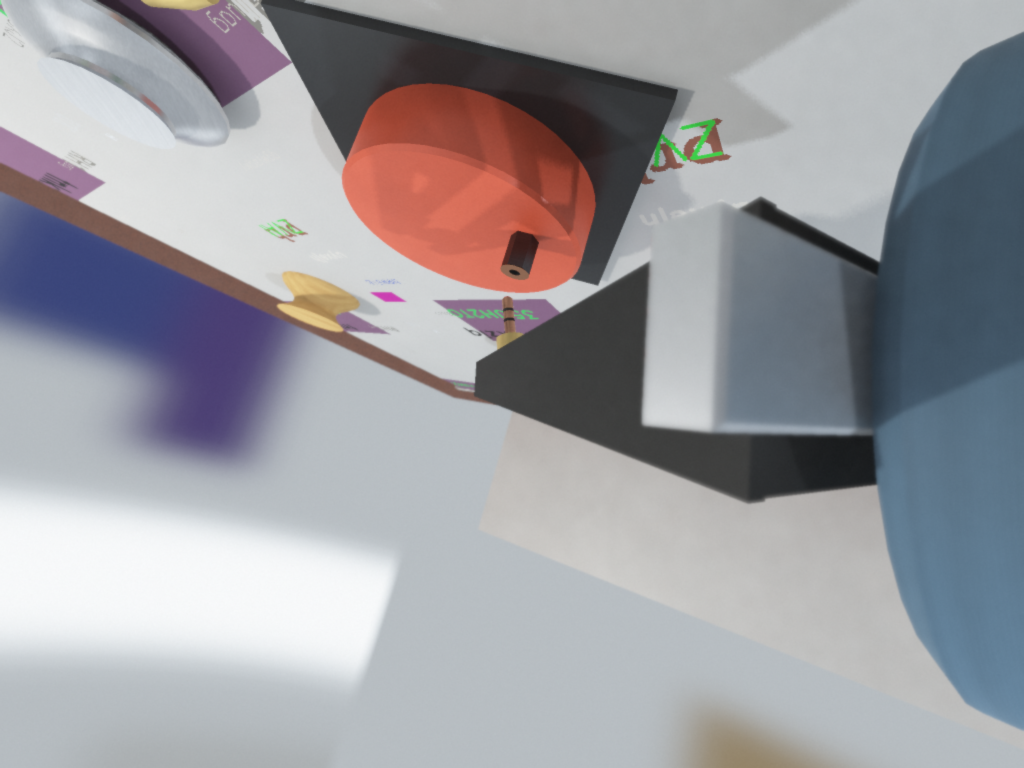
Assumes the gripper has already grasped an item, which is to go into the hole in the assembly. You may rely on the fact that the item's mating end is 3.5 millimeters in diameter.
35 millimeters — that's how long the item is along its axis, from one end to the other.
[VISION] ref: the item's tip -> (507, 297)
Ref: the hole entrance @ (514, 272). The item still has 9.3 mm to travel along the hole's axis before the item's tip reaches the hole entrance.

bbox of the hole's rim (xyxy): [509, 269, 520, 275]
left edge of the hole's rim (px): (509, 270)
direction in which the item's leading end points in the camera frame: [-0.10, -0.96, 0.28]
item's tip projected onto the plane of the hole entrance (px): (514, 272)
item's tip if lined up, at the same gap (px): (506, 297)
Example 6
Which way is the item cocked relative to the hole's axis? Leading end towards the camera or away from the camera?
away
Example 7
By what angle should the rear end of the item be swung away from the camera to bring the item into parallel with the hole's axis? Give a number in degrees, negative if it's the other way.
7
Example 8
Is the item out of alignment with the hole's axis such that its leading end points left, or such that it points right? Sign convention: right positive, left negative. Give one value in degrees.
-21
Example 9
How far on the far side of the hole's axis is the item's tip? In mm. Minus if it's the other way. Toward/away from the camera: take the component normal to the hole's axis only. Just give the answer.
0.0
